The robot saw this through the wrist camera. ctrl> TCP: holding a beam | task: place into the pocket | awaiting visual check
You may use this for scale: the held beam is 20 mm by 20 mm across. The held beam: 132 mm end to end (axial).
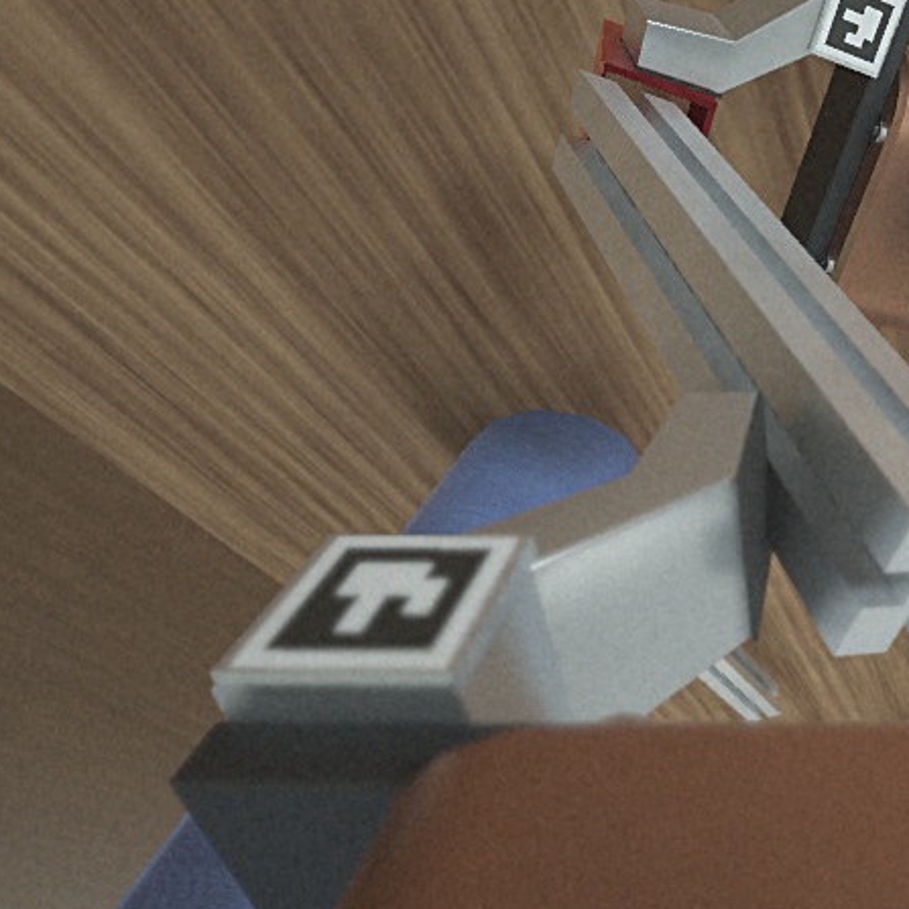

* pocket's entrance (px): (646, 139)
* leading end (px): (613, 134)
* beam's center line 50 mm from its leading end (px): (696, 248)
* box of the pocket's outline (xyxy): [584, 71, 708, 200]
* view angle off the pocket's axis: 17°
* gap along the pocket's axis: 5.4 mm
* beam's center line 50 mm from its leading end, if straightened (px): (612, 230)
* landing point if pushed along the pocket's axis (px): (614, 127)
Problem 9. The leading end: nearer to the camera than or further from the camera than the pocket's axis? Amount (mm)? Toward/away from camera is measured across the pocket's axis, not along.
nearer, 2.0 mm
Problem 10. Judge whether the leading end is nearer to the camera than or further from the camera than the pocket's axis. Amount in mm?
nearer, 2.0 mm
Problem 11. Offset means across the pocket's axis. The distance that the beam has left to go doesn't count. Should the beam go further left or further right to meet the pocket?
right
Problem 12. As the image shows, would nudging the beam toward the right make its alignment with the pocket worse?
No
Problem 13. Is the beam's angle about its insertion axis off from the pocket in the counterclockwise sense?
No.
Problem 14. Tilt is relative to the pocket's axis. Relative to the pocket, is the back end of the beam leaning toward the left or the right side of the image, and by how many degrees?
Toward the right side, 15 degrees
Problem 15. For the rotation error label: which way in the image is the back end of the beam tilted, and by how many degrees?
Right, 15°
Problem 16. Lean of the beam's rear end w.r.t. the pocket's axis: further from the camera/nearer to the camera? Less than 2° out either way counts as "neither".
further
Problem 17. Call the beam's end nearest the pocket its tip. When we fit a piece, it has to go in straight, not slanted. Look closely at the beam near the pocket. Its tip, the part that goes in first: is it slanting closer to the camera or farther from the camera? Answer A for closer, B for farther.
A
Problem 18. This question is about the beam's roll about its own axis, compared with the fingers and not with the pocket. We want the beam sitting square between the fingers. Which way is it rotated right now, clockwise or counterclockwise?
Right now it's rotated clockwise, by 29°.
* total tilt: 16°
